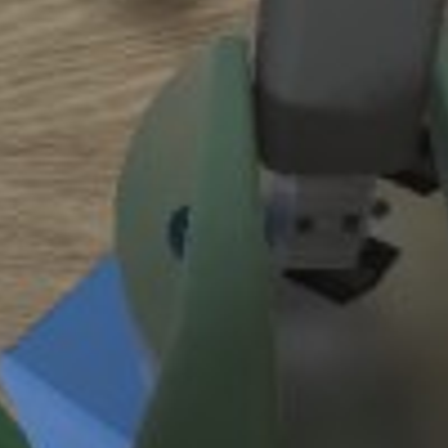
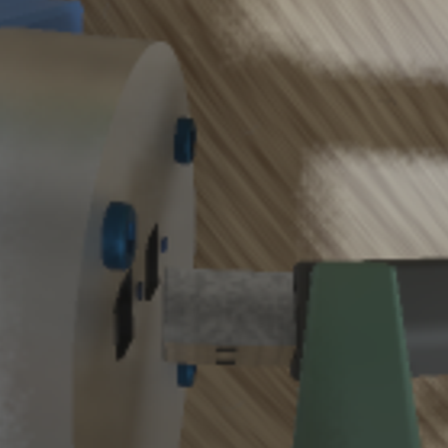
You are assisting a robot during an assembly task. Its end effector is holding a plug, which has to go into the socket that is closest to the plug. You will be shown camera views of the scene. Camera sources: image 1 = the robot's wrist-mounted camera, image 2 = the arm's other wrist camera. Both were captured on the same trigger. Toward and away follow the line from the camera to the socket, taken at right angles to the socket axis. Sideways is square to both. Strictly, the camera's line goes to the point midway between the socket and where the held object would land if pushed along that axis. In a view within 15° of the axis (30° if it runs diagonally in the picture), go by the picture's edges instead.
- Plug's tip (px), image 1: (315, 237)
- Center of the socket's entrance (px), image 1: (336, 260)
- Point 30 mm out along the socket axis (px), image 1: (340, 8)
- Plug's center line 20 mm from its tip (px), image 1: (342, 53)
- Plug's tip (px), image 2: (163, 318)
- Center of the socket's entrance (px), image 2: (123, 318)
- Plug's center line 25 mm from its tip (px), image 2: (428, 318)
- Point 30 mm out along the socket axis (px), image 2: (442, 334)
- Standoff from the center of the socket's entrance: 4 mm
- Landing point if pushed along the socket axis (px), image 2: (120, 312)
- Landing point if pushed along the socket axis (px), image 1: (315, 265)
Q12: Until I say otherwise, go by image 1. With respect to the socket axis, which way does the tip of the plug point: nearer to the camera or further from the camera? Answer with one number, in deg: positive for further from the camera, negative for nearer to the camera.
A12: -6
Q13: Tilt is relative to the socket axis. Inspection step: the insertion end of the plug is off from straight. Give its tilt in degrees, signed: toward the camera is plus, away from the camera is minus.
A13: 6°
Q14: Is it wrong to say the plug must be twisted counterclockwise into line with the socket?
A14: Yes
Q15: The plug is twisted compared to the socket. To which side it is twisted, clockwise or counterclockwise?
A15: Counterclockwise
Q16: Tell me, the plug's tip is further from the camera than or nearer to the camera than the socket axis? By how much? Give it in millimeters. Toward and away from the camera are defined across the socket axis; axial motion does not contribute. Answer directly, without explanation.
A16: 0 mm
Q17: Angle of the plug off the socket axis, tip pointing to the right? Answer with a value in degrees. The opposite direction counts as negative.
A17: -6
